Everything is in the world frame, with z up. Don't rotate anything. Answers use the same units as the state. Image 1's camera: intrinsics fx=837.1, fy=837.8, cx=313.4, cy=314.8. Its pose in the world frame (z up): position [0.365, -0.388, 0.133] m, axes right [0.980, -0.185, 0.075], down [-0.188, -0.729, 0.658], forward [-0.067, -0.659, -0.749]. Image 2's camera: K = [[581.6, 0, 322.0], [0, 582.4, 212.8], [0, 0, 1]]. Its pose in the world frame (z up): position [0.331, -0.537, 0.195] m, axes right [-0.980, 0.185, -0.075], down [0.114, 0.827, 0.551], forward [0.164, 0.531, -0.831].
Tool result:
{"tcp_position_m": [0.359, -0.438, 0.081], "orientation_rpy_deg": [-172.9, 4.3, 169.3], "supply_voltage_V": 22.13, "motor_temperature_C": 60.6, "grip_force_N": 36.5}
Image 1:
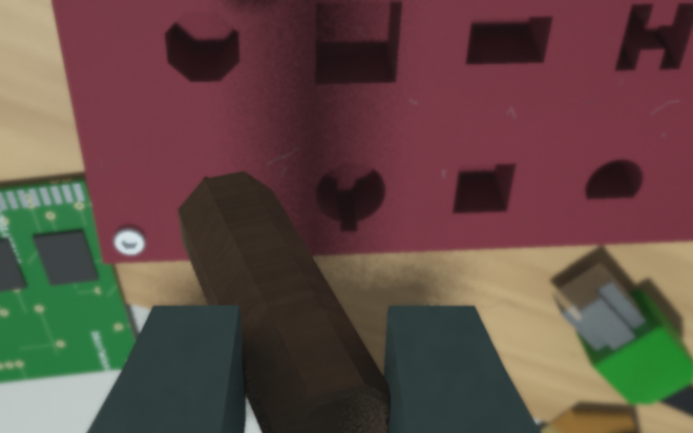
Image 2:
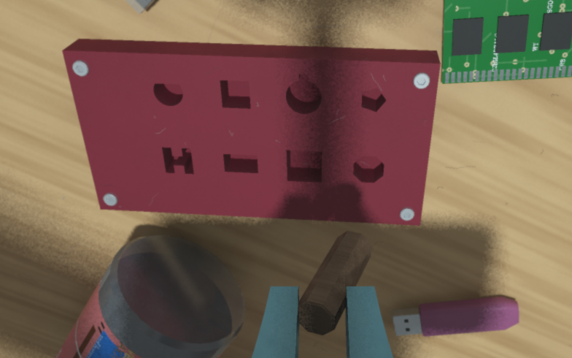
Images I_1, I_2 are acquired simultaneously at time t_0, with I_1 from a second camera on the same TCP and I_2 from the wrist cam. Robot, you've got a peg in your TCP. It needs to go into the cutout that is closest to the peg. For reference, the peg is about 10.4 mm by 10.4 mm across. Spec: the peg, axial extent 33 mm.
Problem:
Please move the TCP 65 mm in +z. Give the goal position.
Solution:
[0.359, -0.438, 0.146]

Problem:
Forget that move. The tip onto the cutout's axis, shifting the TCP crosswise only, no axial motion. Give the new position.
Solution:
[0.355, -0.438, 0.081]
